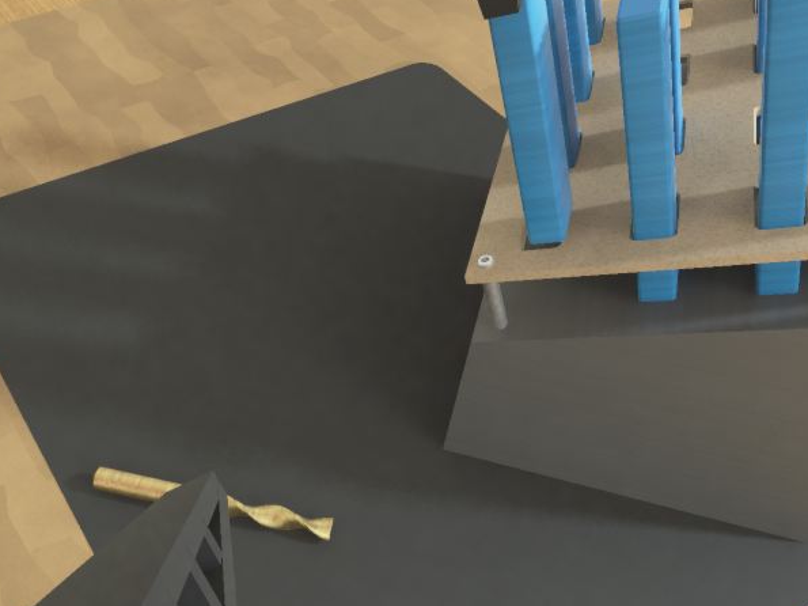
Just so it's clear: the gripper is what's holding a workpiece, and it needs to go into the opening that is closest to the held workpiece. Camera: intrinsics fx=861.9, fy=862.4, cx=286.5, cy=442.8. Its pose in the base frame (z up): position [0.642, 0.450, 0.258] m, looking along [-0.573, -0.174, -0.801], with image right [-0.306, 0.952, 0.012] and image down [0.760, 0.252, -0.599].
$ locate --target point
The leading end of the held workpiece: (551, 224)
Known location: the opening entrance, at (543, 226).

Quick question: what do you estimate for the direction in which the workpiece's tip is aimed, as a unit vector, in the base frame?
[0.00, 0.37, -0.93]

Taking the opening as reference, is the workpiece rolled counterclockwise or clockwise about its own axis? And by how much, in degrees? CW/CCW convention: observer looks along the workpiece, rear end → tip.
clockwise, 1°

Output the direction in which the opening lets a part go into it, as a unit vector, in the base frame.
[0.00, 0.37, -0.93]

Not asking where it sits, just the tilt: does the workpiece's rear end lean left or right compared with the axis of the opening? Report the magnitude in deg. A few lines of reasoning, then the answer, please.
Tip at (551, 224)
50 mm back along its center line: (526, 66)
If it were straight, that would be at (526, 66)
The difference has a component of 0.0 px left
At about 4.1 px/mm, that's 0.0 / 4.1 = 0.0 mm
Its rear end leans asin(0.0 / 50) = 0° that way
=> 0°

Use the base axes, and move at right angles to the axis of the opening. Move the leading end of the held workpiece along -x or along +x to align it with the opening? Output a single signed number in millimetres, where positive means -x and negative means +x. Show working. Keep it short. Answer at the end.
Move right ≈ -2.4 mm, along [-0.22, 0.91, 0.36]
Move farther from the camera ≈ 2.5 mm, along [-0.98, -0.20, -0.08]
x: -2.4 × -0.22 + 2.5 × -0.98 = -1.9 mm
=> 1.9

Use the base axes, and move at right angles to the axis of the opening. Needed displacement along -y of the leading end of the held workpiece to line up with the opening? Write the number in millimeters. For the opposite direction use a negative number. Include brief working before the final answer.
Move right ≈ -2.4 mm, along [-0.22, 0.91, 0.36]
Move farther from the camera ≈ 2.5 mm, along [-0.98, -0.20, -0.08]
y: -2.4 × 0.91 + 2.5 × -0.2 = -2.7 mm
=> 2.7

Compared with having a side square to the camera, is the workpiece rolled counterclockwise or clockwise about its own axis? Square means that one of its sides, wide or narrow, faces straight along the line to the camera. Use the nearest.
clockwise

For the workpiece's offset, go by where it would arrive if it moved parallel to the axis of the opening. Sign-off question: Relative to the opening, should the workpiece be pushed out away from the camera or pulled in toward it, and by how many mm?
Out away from the camera, 2.5 mm

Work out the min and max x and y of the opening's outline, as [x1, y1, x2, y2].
[520, 205, 566, 249]

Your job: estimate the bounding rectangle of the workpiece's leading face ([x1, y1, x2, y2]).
[532, 205, 570, 244]

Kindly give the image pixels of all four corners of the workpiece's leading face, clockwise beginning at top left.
(541, 208), (570, 205), (562, 242), (532, 244)

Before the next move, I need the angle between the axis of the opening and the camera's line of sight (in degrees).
55°

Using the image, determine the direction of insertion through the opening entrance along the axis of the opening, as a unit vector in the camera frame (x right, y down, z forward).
[0.34, 0.65, 0.68]

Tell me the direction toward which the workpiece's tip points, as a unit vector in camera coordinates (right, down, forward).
[0.34, 0.65, 0.68]

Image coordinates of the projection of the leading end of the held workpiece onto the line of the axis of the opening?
(542, 221)
